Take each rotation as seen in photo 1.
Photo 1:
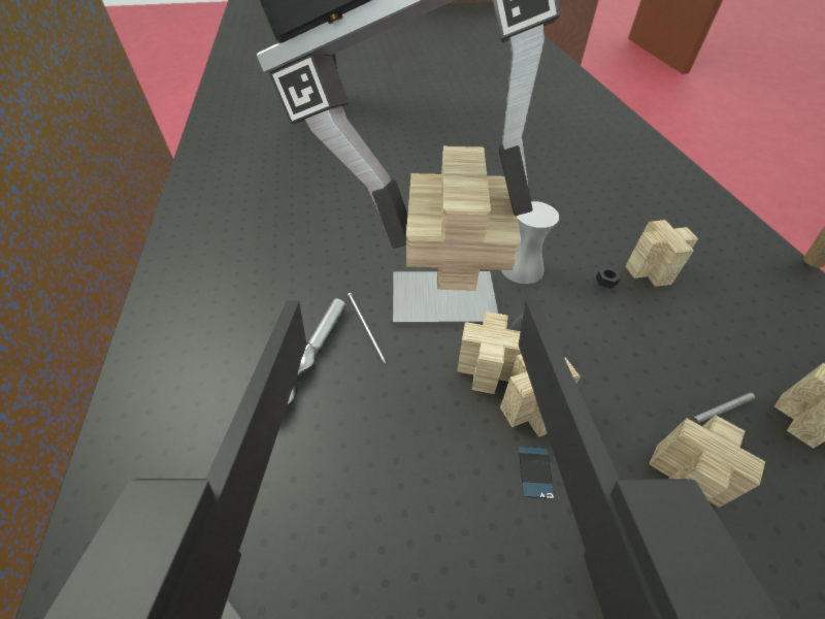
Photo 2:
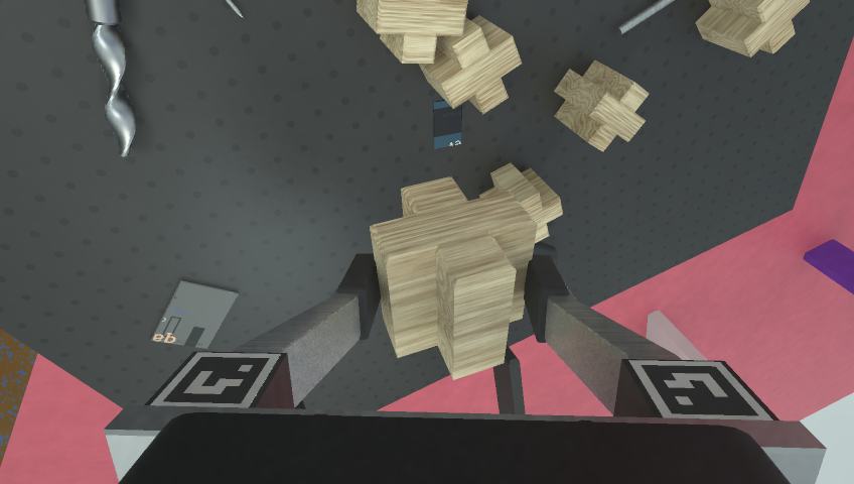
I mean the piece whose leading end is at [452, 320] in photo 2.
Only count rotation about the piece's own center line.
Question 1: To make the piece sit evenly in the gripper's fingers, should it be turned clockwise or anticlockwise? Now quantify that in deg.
Anticlockwise, 22°
